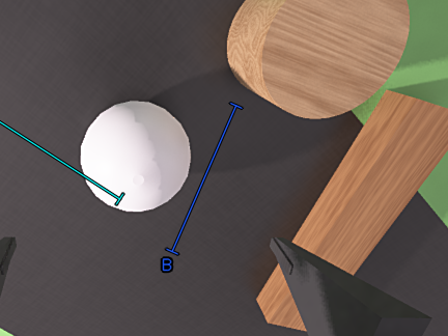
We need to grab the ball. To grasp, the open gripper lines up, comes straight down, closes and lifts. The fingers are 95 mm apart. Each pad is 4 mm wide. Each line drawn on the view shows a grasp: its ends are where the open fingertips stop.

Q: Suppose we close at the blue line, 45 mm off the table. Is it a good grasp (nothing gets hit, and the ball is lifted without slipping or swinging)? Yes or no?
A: No
